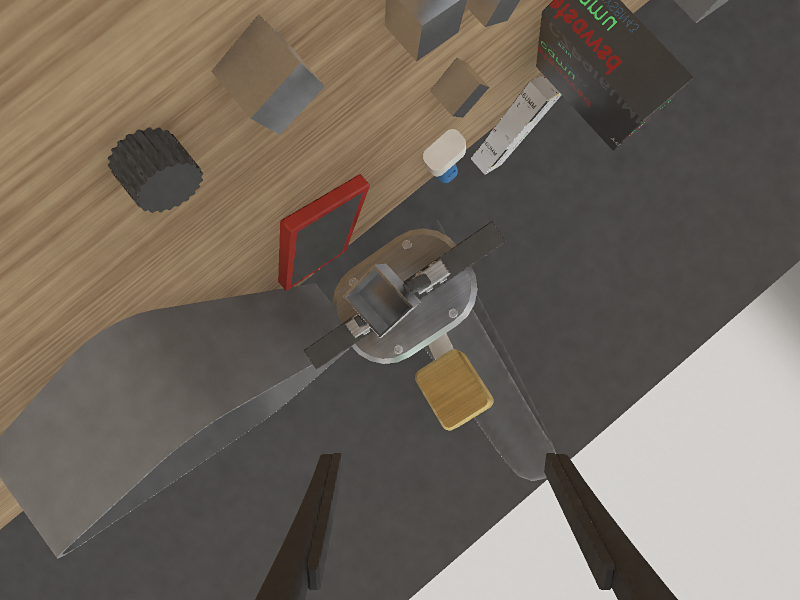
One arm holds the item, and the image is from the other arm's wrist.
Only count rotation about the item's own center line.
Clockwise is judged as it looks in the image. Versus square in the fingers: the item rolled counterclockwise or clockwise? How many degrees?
counterclockwise, 9°
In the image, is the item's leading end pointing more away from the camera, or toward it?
toward
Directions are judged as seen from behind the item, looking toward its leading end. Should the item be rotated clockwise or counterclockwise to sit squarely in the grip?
counterclockwise
